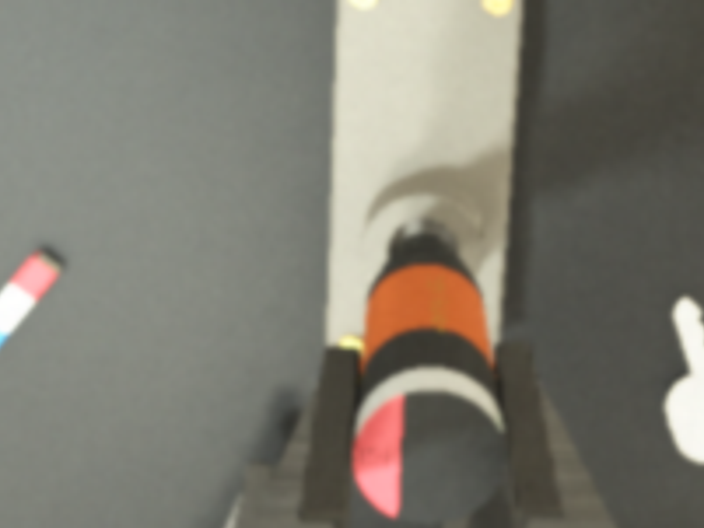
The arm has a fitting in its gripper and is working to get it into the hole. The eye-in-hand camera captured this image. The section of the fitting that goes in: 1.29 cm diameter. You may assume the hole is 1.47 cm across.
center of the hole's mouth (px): (423, 252)
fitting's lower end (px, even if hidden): (423, 259)
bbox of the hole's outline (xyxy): [389, 220, 457, 283]
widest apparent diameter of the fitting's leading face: 58 px
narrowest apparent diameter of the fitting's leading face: 53 px
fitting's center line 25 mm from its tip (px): (425, 318)
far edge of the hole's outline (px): (424, 283)
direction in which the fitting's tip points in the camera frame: [-0.02, -0.22, 0.98]
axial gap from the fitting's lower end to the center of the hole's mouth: 4.1 mm
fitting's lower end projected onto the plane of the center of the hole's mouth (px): (422, 250)
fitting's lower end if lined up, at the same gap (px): (423, 260)
